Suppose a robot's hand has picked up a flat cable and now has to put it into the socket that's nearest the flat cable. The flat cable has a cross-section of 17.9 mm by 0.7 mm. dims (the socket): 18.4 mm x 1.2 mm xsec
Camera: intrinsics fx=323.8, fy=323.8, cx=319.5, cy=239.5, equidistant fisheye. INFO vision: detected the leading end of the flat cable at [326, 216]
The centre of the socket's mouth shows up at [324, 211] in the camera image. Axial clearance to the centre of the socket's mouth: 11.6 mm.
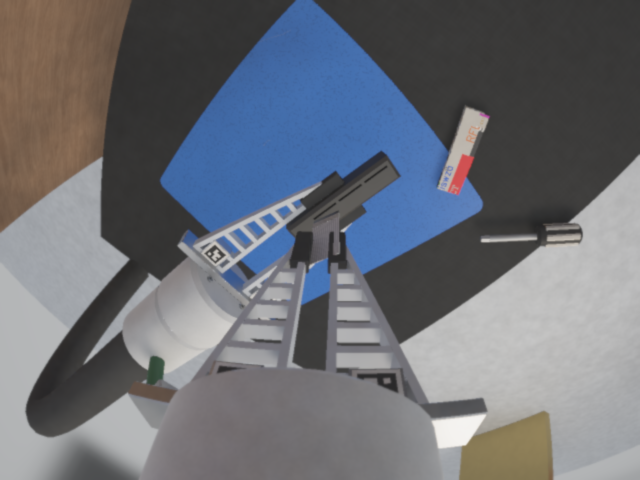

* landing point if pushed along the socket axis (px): [324, 209]
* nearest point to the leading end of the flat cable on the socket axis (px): [327, 218]
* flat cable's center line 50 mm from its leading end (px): [322, 256]
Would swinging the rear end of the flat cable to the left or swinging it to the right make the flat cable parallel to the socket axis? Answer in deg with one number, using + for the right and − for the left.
9
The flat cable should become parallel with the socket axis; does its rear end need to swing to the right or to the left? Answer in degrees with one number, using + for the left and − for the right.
-9
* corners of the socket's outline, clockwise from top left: [313, 218], [335, 202], [336, 203], [314, 219]
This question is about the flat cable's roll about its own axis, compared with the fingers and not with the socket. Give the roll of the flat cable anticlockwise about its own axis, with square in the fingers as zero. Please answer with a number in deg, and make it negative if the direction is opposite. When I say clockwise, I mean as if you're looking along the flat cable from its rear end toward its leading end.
27
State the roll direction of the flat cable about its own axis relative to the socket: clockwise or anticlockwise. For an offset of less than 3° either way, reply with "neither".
clockwise
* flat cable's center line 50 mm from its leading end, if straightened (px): [339, 257]
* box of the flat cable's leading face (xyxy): [313, 210, 339, 222]
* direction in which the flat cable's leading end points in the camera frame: [0.05, -0.47, 0.88]
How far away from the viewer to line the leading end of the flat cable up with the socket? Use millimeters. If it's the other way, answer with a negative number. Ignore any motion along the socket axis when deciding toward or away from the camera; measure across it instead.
1.7
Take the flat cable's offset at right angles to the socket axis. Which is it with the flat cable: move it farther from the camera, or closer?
Move it farther from the camera, 1.7 mm.
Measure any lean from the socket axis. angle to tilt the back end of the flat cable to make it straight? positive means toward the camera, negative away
-3°
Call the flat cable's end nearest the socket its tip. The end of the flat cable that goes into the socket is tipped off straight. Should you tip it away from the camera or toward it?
toward
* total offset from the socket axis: 1.7 mm
